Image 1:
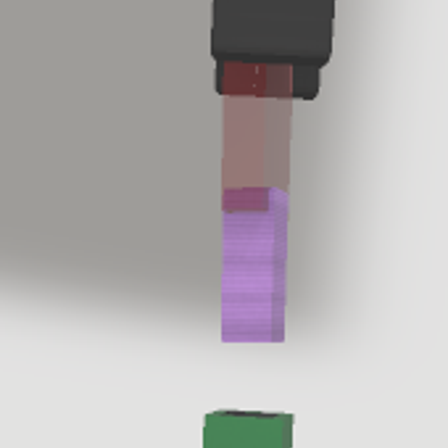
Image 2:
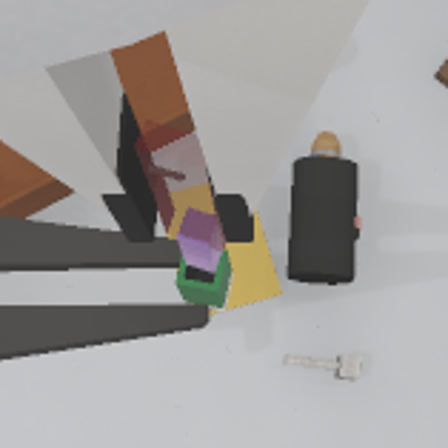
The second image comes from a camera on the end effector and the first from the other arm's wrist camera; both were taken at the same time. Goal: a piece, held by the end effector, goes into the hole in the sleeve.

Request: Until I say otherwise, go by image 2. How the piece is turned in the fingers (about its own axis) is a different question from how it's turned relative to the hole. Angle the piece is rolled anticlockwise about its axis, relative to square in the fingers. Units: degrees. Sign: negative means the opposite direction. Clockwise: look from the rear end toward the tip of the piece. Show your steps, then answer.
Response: Across its tip, its midline runs from (191, 251) to (219, 259)
Square in the fingers, that would run from (190, 255) to (220, 255)
So it's rolled about 17° clockwise
Final answer: -17

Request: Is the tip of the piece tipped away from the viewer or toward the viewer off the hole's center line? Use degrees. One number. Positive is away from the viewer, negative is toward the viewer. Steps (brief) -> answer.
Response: If it were straight, the piece would be seen about 17° from end-on
It's seen about 19° from end-on
Its rear end leans 19 - 17 = 2° away from the viewer, so its tip points toward the viewer
Final answer: -2

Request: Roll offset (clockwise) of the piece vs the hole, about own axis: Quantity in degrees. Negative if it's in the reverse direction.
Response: 7
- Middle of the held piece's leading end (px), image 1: (253, 342)
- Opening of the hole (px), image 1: (250, 414)
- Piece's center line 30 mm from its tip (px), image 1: (258, 101)
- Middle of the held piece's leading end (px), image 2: (205, 255)
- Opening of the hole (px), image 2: (201, 266)
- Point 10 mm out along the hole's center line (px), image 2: (197, 254)
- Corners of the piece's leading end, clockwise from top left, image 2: (196, 237), (224, 246), (214, 273), (186, 264)
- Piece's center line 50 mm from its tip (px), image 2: (181, 166)
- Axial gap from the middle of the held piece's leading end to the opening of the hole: 9.3 mm
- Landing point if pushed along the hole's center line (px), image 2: (209, 266)
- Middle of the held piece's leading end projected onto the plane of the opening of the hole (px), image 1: (249, 413)
